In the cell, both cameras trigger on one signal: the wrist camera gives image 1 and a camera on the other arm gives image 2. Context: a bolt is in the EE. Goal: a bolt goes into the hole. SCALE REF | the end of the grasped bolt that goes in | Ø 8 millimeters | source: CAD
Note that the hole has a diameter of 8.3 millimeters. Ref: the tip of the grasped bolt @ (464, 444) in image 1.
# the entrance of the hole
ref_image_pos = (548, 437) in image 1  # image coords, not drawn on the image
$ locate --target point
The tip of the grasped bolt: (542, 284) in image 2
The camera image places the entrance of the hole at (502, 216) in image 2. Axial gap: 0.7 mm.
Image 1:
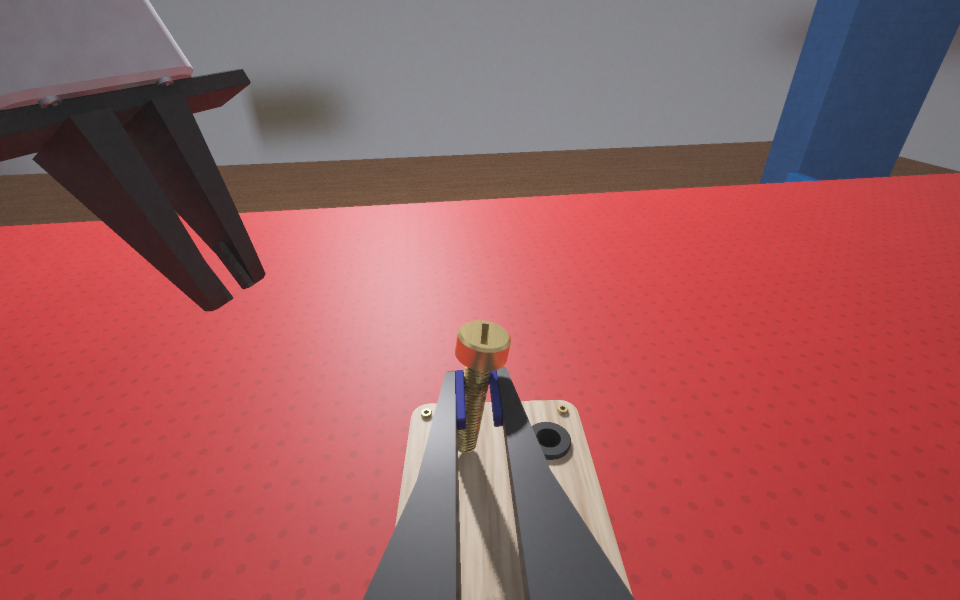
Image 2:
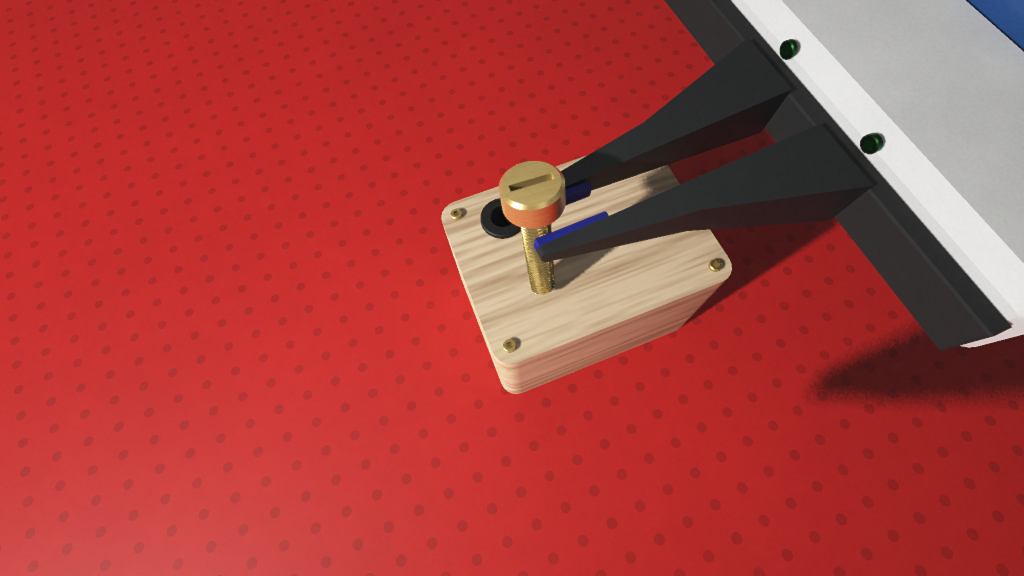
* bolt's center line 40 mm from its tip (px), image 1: (482, 346)
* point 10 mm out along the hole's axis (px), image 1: (550, 416)
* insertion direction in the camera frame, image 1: [0.01, 0.86, 0.52]
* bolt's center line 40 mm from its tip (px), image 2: (532, 195)
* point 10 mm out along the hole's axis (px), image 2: (500, 199)
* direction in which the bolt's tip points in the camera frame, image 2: [0.11, 0.52, 0.85]
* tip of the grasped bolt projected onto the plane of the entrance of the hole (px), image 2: (542, 285)
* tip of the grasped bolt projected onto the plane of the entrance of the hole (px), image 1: (464, 445)
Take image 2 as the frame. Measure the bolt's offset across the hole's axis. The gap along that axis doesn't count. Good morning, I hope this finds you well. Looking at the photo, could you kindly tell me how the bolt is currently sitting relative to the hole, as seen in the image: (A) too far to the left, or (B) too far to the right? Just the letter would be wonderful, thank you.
B
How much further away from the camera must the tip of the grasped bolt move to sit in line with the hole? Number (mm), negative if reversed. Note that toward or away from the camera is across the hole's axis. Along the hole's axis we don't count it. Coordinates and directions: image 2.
26
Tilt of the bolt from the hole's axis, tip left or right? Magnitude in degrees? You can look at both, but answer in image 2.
right, 4 degrees
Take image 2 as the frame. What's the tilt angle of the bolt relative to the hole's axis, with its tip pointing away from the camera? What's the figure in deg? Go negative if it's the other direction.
-8
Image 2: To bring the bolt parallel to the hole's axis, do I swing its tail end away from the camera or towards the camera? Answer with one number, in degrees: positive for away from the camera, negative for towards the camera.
-8
